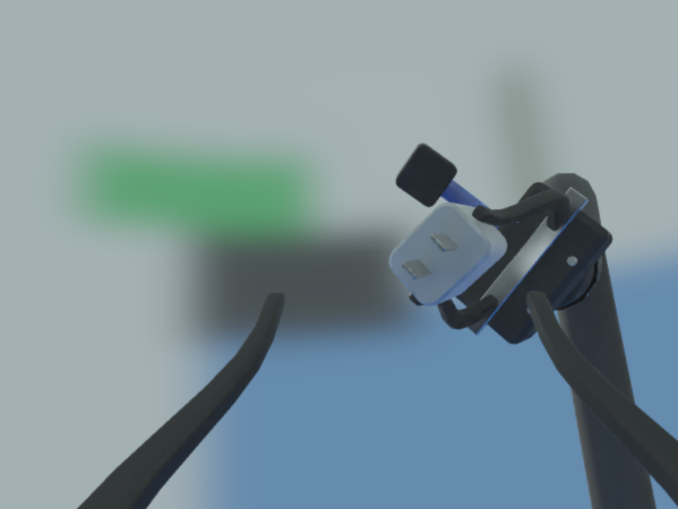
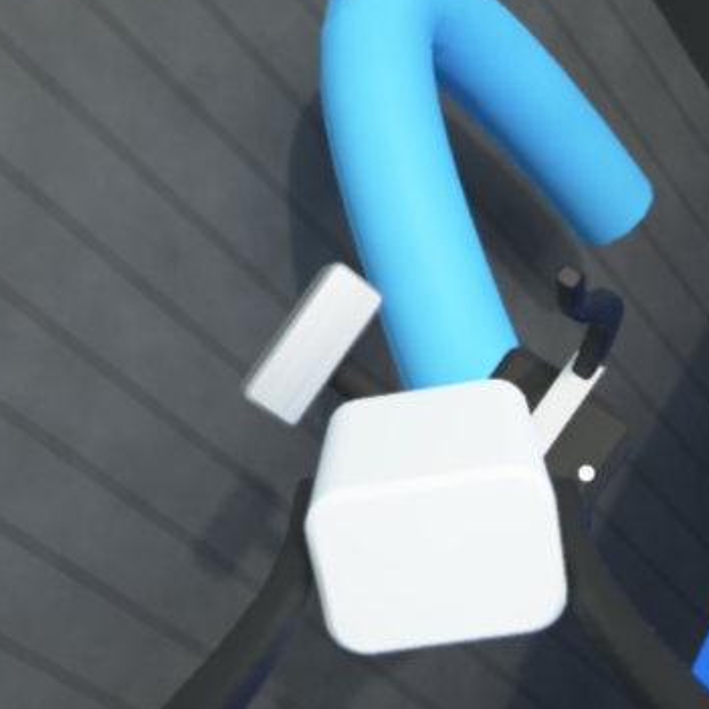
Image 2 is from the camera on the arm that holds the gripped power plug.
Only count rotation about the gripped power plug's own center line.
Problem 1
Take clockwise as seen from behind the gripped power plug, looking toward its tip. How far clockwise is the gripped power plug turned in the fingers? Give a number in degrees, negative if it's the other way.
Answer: -9.1
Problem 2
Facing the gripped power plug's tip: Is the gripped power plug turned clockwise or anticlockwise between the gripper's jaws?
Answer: clockwise
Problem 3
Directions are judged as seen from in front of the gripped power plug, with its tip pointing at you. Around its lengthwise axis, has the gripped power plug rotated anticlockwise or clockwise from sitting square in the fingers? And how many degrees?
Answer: clockwise, 9.1 degrees
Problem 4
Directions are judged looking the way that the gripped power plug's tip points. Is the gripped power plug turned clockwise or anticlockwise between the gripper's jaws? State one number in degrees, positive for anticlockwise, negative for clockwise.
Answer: 9.1
